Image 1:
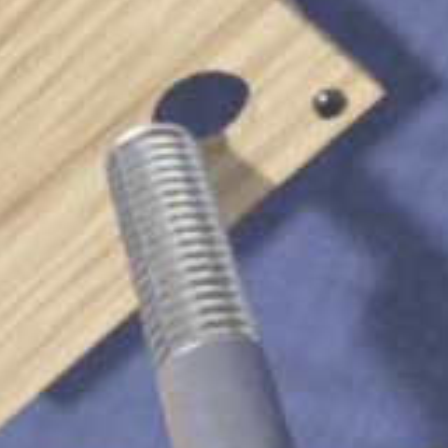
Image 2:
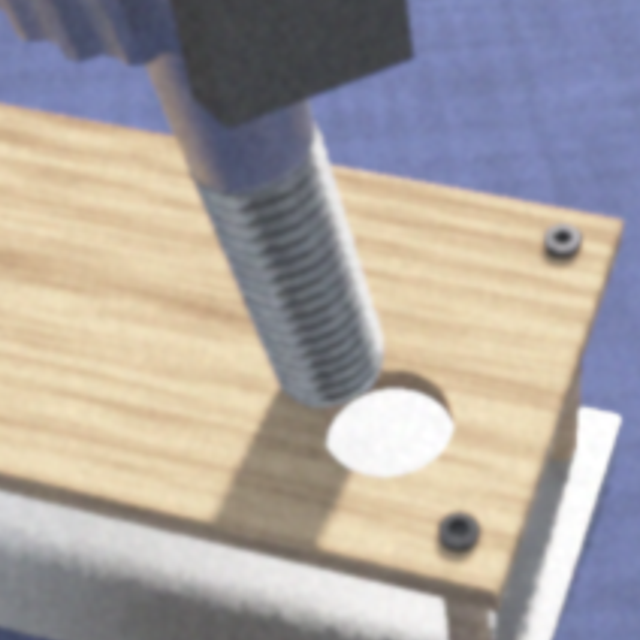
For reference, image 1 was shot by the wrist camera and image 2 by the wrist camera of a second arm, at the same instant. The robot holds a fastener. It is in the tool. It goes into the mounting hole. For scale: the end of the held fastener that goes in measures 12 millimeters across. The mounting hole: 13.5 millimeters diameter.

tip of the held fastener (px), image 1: (151, 156)
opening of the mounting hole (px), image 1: (205, 115)
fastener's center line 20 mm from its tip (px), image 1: (186, 280)
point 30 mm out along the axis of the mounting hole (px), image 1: (273, 283)
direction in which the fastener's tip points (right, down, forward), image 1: [-0.27, -0.69, 0.67]
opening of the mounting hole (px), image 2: (387, 420)
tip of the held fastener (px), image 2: (330, 363)
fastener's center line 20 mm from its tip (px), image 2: (284, 236)
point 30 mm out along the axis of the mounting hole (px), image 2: (356, 219)
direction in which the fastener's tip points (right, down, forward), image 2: [0.16, 0.46, 0.88]
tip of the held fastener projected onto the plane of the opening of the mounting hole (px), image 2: (334, 382)
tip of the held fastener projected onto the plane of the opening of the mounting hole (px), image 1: (146, 139)
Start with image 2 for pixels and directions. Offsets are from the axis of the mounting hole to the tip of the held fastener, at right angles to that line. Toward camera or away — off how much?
6.1 mm away from the camera.
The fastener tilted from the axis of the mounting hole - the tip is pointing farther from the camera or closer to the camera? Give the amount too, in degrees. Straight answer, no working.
0.8 degrees farther
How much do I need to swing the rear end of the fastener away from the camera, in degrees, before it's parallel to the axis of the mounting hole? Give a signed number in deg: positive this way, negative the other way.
0.8
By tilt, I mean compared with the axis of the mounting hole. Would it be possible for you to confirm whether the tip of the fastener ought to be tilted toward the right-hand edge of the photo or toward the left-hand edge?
It ought to be tilted toward the left-hand edge.
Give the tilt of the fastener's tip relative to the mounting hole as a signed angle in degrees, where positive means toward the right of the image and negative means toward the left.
+5.3°
